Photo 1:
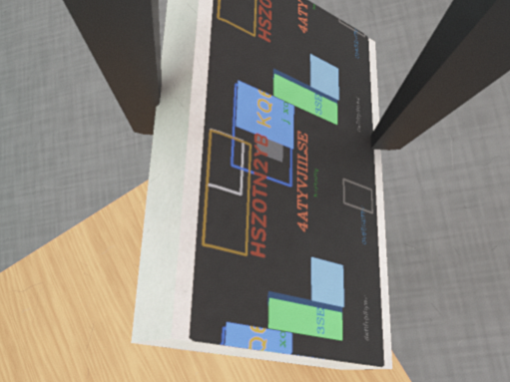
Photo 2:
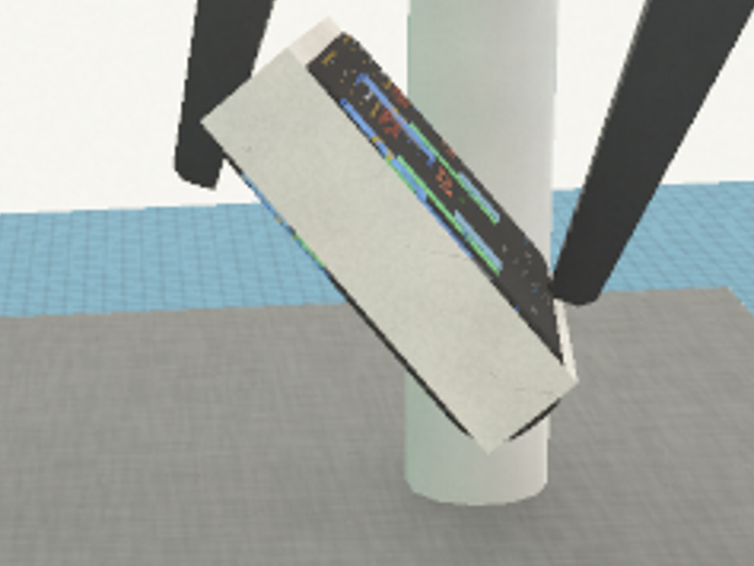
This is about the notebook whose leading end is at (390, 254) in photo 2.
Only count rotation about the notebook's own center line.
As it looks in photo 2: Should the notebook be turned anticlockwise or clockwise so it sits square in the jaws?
anticlockwise
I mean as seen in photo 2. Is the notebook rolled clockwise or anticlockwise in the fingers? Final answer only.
clockwise
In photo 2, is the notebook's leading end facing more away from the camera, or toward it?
toward
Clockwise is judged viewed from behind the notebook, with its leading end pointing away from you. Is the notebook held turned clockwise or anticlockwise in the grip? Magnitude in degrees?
anticlockwise, 31.8°
